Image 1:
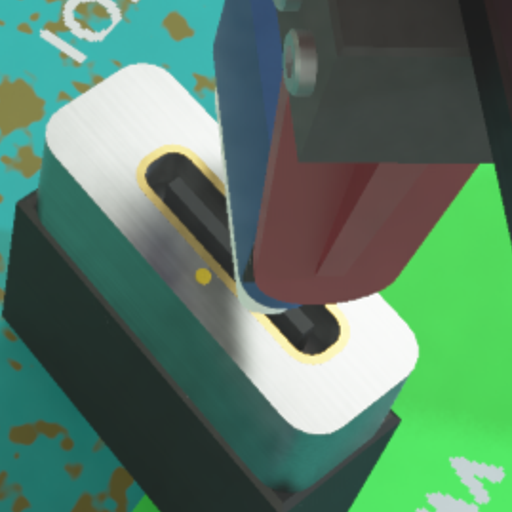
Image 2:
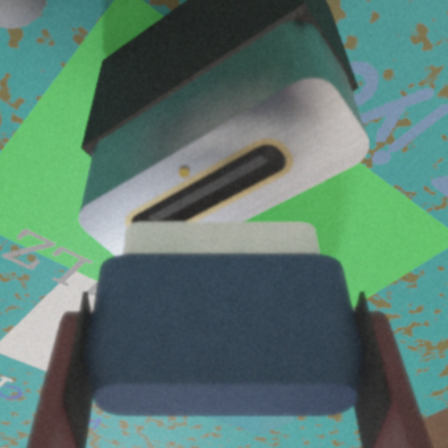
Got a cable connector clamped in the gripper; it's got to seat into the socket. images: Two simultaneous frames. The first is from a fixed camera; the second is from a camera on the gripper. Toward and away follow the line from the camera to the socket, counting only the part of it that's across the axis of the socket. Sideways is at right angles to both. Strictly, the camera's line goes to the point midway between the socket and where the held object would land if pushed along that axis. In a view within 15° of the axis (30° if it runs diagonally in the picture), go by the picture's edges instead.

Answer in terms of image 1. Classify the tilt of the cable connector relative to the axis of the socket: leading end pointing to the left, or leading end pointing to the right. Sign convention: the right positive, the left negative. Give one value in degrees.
0
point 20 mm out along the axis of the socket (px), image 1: (266, 174)
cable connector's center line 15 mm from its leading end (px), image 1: (272, 133)
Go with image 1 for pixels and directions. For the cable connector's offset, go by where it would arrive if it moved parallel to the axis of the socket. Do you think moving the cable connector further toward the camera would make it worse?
No
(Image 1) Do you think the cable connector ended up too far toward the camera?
No
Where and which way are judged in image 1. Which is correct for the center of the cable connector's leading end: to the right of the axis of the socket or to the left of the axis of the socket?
left
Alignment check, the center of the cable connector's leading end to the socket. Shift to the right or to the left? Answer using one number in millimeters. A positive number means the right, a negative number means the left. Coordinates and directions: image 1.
+0.9
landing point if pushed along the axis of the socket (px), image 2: (218, 194)
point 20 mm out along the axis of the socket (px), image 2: (205, 277)
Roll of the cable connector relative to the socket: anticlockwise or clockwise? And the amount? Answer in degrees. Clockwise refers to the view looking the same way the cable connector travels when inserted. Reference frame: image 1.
clockwise, 36°
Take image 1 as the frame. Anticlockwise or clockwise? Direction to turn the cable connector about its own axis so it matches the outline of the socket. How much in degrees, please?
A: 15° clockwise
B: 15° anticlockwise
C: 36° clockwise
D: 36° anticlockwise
D
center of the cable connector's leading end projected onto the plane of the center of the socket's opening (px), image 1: (238, 232)
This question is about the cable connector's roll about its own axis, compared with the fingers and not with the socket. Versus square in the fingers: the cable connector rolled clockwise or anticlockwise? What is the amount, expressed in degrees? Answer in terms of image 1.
0°
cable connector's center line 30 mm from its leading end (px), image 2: (225, 396)
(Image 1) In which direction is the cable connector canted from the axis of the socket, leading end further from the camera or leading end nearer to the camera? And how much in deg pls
0°
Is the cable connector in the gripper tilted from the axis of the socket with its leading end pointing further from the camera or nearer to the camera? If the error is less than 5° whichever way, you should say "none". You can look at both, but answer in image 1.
none
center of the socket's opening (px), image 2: (205, 193)
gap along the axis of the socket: 10.5 mm
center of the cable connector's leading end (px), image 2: (220, 235)
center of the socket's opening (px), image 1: (240, 250)
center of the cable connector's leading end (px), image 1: (251, 193)
